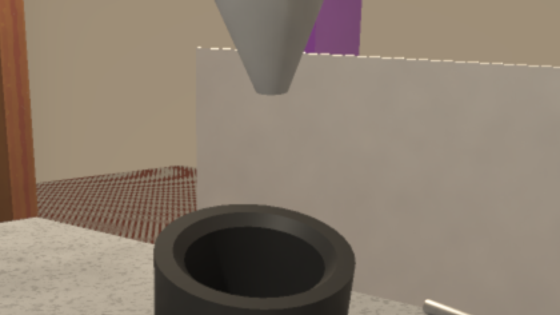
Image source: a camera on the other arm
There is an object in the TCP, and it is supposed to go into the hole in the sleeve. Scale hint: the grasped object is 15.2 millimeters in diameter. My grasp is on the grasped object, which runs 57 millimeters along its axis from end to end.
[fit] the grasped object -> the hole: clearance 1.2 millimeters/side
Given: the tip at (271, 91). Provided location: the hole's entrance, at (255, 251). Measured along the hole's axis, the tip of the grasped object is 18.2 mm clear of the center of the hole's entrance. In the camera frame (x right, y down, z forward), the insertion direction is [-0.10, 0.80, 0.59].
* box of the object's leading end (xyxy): [255, 87, 287, 95]
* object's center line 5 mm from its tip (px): (270, 47)
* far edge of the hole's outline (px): (258, 217)
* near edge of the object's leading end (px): (271, 95)
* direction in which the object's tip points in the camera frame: [0.00, 0.88, 0.48]
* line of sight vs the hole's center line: 59 degrees
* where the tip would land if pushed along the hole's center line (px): (262, 226)

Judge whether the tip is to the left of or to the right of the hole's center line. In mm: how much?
1 mm right

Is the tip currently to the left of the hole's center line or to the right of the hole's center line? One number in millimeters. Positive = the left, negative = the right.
-1

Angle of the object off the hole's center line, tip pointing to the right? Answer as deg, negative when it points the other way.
+6

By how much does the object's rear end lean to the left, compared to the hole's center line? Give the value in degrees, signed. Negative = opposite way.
+6

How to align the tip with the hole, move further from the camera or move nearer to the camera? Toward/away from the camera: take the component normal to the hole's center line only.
nearer

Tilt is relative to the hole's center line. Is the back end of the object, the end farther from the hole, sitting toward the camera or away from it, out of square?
Away from it

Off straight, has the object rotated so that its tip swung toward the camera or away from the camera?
Toward the camera
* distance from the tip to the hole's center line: 7 mm
